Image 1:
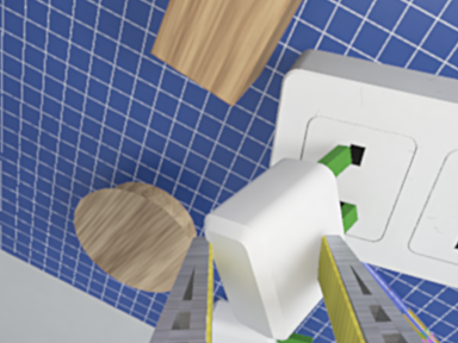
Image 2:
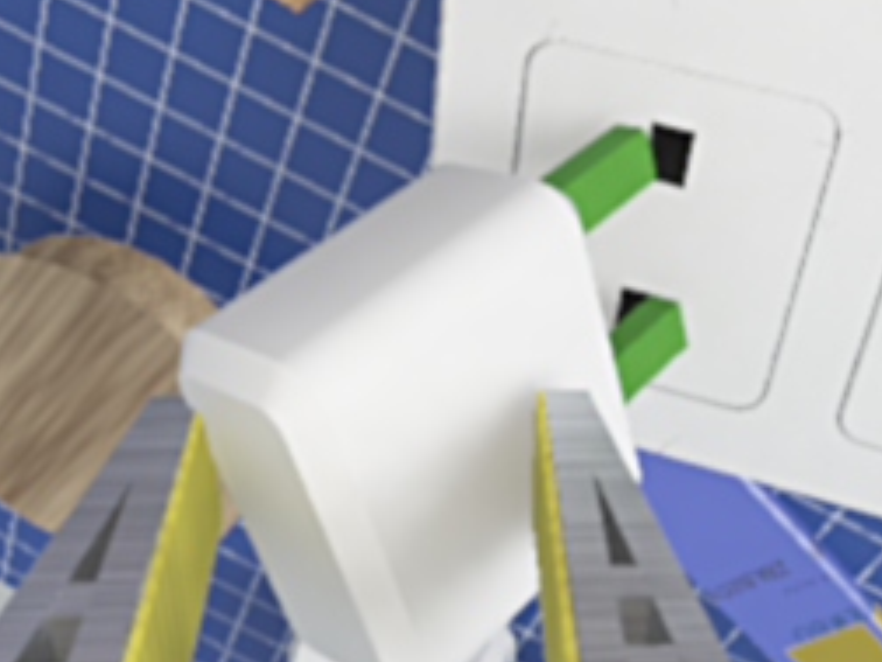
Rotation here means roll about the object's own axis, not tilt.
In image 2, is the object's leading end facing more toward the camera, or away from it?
away
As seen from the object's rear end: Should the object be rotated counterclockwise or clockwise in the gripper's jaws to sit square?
clockwise
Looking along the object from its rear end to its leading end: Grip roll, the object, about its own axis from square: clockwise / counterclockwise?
counterclockwise
